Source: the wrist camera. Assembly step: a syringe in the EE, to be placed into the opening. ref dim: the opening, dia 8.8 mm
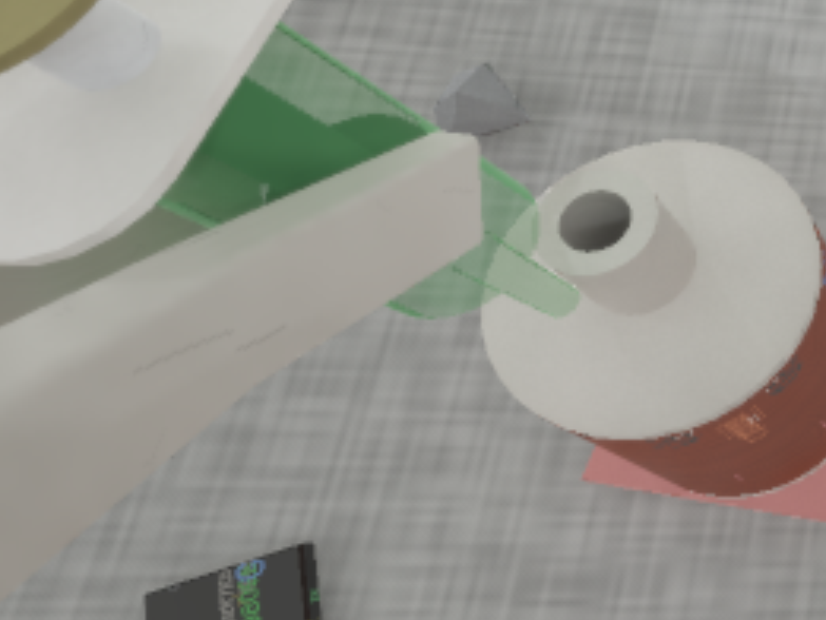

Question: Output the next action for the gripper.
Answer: Swing the syringe's tail end 9° to the right, pivoting on its tip. Move the syringe 11 mm toward the top of the picture. Then guide it straight in.
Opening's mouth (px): [595, 221]
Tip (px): [562, 301]
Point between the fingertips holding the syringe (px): [346, 176]
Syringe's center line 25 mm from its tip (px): [454, 241]
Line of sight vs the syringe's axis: 32°
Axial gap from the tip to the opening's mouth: 1 mm
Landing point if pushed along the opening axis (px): [565, 303]
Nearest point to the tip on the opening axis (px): [593, 218]
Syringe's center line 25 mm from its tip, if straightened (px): [491, 247]
